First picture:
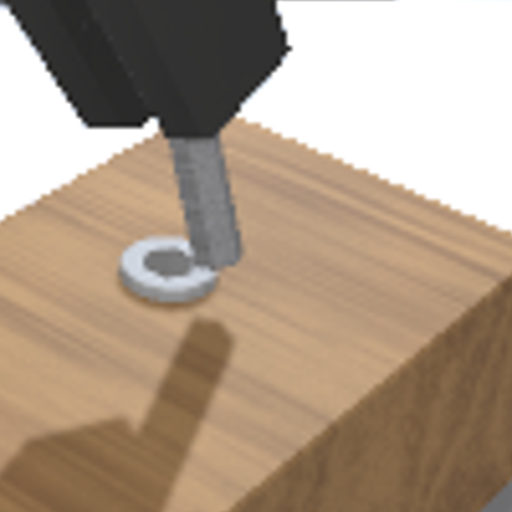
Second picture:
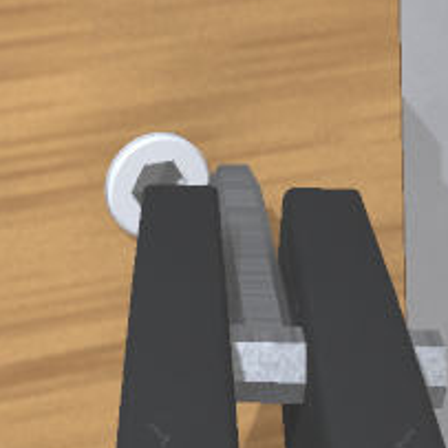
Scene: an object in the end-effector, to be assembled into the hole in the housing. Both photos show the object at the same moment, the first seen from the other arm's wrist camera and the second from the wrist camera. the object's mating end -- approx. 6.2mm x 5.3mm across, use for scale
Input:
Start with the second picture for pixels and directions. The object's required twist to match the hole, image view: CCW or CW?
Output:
CCW

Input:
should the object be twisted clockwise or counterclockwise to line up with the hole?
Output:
counterclockwise

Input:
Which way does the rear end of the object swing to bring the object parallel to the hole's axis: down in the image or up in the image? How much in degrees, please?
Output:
1° up

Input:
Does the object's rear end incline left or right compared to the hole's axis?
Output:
left

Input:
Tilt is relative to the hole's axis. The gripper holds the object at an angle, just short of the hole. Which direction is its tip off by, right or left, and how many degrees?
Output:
Right, 18 degrees

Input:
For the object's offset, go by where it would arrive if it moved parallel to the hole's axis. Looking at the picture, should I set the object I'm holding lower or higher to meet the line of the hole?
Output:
lower

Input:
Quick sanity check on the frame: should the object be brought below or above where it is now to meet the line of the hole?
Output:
Below
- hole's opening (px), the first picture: (169, 262)
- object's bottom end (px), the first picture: (219, 261)
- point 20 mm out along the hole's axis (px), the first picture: (178, 114)
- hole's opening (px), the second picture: (160, 188)
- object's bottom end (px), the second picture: (232, 186)
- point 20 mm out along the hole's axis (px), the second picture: (228, 254)
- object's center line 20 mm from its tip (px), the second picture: (245, 260)
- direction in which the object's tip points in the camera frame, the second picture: [0.02, -0.18, 0.98]
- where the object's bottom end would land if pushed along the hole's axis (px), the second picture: (221, 177)
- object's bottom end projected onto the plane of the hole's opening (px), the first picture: (217, 285)
